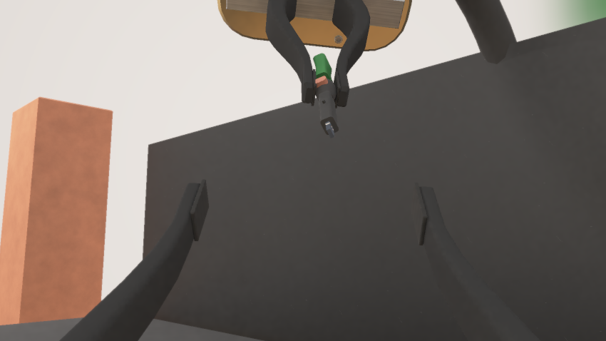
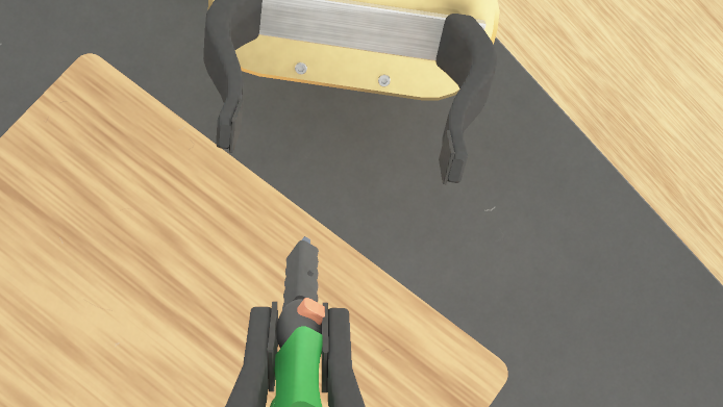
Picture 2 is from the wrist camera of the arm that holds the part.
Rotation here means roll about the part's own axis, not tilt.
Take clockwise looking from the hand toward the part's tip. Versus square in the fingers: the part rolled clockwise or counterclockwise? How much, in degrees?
Clockwise, 32 degrees
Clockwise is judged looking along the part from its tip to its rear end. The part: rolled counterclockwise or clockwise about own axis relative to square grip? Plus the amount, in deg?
Counterclockwise, 32 degrees
